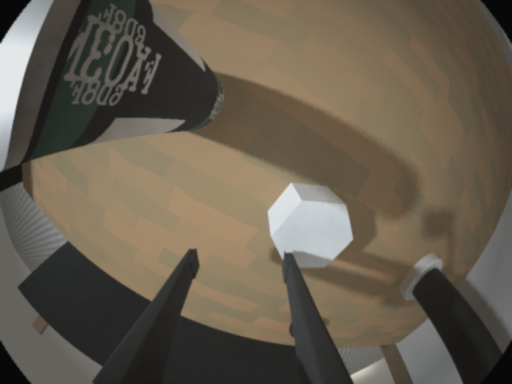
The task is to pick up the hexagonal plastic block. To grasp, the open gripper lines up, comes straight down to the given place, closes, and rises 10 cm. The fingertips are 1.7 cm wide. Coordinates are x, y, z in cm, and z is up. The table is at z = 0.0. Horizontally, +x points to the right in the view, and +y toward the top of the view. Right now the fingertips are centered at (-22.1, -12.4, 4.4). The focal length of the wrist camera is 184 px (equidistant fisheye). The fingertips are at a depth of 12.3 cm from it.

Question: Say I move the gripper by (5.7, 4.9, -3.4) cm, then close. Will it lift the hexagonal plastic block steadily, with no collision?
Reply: No.

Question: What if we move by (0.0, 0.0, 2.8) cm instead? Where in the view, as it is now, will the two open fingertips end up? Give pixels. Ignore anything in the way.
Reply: (187, 285) and (288, 290)

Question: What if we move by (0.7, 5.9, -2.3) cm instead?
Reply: (206, 169) and (293, 170)
